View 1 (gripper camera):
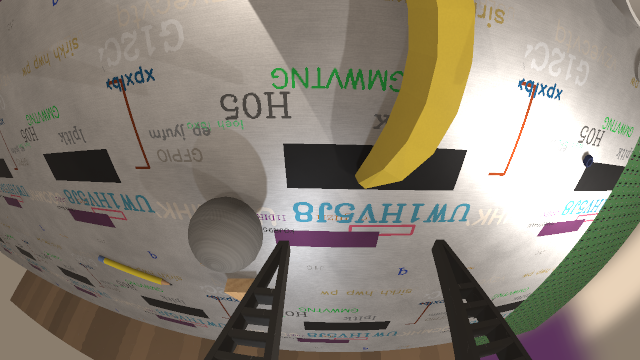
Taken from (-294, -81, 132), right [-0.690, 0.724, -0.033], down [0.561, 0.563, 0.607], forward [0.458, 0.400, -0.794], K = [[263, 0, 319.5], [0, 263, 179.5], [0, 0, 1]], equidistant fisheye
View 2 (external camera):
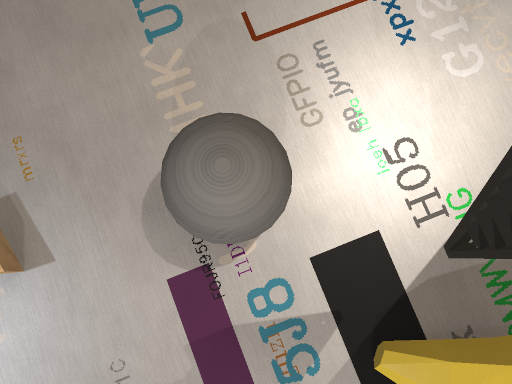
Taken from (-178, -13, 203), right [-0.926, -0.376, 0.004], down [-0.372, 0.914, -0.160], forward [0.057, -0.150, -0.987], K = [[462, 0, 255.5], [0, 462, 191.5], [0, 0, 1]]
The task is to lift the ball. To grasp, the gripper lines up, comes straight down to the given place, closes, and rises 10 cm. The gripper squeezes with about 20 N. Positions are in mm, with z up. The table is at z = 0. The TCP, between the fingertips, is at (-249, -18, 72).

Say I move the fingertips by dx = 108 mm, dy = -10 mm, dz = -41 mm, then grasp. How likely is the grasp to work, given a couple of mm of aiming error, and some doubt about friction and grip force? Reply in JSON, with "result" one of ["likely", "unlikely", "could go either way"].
{"result": "unlikely"}
